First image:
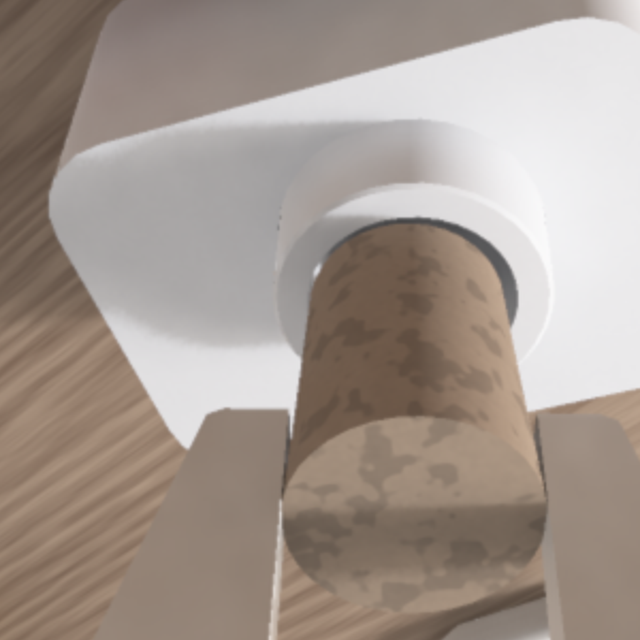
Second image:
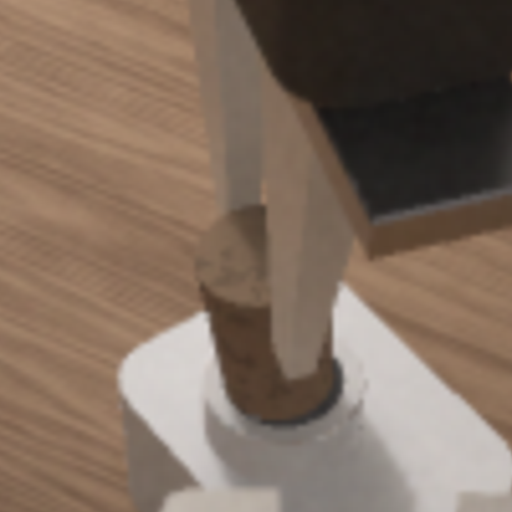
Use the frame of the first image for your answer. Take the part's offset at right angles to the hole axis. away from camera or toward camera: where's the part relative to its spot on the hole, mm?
toward camera, 1.2 mm

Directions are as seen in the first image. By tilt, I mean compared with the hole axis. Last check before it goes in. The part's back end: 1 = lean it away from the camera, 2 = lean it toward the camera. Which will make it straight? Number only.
1

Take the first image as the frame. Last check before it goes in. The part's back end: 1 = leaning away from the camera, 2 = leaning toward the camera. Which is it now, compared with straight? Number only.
2

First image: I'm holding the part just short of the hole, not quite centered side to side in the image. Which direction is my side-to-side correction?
Rightward.

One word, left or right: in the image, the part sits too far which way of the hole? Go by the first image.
left

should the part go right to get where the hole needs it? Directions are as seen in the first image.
yes
